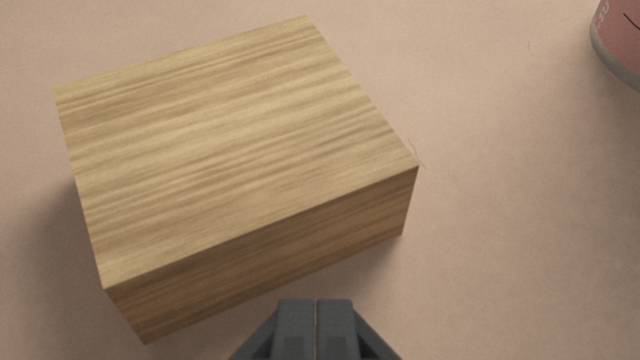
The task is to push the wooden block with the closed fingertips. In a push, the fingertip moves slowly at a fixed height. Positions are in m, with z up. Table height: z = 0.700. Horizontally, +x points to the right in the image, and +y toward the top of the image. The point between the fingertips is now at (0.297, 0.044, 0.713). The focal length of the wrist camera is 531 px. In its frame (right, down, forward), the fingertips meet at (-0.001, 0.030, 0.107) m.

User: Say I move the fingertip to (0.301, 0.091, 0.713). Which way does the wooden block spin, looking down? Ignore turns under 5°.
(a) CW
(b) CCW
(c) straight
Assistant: b

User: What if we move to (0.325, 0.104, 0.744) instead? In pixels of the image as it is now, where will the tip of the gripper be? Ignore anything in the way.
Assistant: (444, 13)
